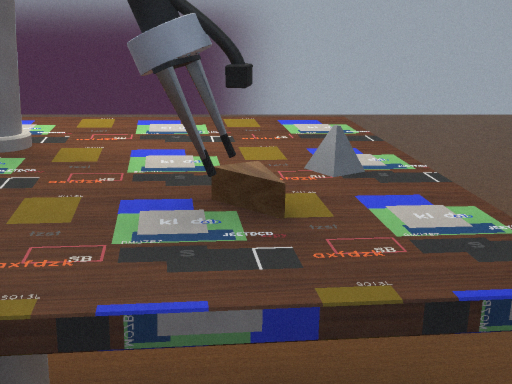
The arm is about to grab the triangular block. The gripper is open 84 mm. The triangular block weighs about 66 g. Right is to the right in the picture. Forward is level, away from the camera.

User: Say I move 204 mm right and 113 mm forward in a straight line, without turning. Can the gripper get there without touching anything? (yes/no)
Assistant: no
